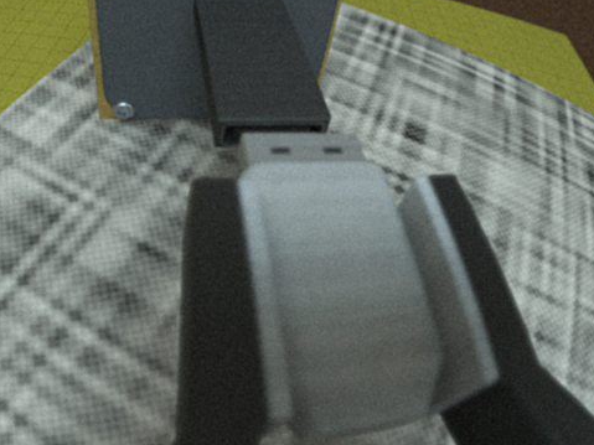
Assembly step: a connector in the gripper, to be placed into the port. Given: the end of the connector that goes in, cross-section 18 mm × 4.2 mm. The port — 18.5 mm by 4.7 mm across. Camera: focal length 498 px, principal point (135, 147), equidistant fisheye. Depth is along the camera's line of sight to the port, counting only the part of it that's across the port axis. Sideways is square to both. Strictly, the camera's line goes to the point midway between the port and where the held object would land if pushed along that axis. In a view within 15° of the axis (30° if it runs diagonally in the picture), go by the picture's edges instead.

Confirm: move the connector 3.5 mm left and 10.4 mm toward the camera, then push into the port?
No. That move goes the wrong way. Shift the connector 3.5 mm left and 10.4 mm away from the camera. Then push it straight in.
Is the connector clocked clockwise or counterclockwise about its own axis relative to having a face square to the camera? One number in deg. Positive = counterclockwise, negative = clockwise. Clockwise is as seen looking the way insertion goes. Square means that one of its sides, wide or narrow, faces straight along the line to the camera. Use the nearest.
-25
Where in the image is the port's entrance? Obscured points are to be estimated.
(273, 133)
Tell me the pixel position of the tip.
(298, 142)
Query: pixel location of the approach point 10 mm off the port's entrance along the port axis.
(284, 176)
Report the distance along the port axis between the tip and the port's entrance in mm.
12.4 mm
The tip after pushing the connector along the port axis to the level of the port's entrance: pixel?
(281, 87)
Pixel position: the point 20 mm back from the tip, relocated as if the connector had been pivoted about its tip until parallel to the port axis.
(329, 259)
